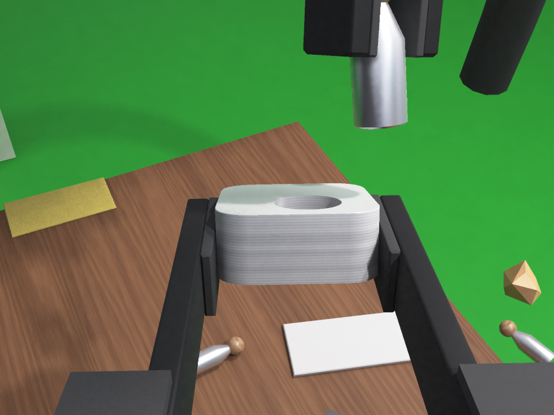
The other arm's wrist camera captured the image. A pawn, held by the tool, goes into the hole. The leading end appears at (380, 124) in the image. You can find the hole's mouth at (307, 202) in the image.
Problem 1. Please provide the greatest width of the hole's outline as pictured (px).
68 px
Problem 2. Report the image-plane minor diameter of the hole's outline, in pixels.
14 px
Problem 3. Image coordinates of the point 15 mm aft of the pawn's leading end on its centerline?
(377, 60)
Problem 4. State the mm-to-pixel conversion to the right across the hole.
4.3
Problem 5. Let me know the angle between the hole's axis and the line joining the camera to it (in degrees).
78°
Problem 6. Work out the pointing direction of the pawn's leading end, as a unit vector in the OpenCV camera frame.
[0.10, 0.96, 0.27]
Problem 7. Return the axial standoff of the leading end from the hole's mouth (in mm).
17.2 mm
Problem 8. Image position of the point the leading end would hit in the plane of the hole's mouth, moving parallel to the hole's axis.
(378, 195)
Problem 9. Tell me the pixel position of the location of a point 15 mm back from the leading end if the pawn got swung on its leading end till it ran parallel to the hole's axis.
(382, 60)
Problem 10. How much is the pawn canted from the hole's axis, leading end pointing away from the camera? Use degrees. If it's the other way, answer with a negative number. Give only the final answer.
+4
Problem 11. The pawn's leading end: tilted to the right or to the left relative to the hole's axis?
right
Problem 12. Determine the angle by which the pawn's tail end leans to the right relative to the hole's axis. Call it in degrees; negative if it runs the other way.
-4
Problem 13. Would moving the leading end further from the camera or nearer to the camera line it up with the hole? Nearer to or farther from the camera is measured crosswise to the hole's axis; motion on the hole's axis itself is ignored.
nearer
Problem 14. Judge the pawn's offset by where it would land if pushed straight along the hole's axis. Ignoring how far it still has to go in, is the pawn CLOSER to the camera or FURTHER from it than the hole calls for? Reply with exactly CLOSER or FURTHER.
FURTHER
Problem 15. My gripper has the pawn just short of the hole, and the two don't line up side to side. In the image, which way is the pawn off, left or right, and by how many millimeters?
Right, 17.0 mm
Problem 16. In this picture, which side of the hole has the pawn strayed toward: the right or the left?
It has strayed toward the right.
